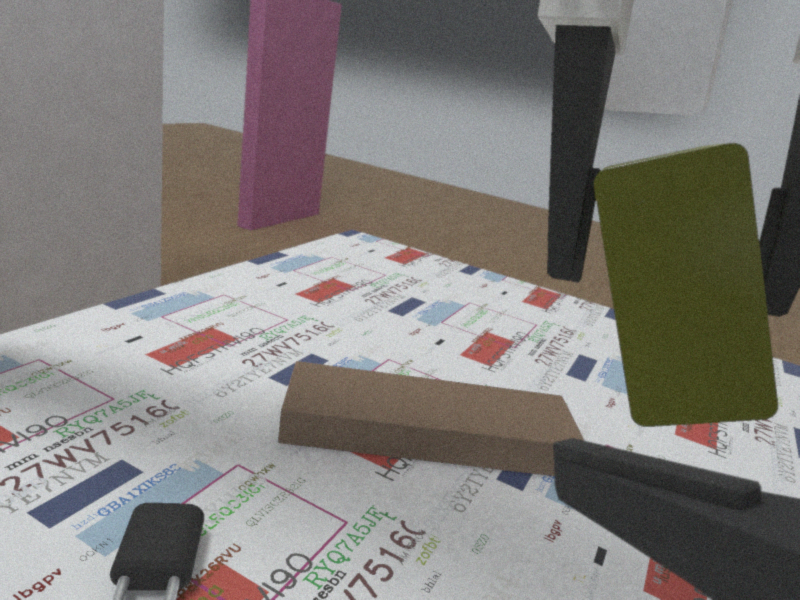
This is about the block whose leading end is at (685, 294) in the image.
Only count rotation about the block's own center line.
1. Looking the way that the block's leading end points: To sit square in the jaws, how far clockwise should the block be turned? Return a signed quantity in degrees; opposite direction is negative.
-19

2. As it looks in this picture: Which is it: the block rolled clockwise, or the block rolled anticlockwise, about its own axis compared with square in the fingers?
anticlockwise

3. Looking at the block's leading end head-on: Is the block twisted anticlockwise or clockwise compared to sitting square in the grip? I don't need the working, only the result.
anticlockwise

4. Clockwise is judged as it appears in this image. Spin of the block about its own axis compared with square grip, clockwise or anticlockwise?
anticlockwise
